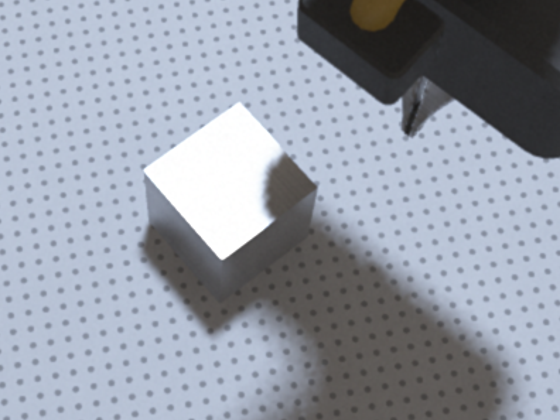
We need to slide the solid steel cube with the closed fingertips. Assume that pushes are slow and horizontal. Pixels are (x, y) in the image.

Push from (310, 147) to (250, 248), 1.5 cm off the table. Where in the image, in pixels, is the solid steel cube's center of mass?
(229, 205)

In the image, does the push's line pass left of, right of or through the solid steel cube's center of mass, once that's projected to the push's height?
Right of it

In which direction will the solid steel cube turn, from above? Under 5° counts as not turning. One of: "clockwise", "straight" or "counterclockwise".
clockwise
